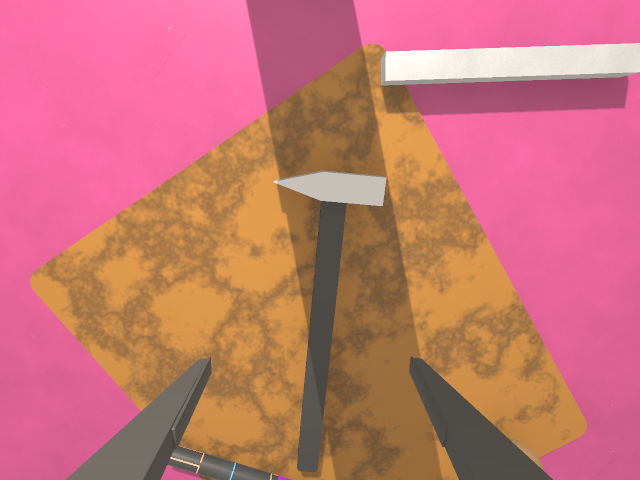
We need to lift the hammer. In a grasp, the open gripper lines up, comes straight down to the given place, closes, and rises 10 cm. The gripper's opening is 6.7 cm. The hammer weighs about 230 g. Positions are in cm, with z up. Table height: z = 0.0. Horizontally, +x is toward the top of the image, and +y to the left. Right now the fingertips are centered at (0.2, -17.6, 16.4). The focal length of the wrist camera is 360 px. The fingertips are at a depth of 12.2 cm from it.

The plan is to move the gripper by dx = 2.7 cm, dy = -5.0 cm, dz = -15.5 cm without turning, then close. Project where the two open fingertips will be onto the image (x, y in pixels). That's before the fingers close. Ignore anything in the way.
(334, 211) and (424, 212)

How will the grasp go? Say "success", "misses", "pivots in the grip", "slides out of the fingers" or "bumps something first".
bumps something first
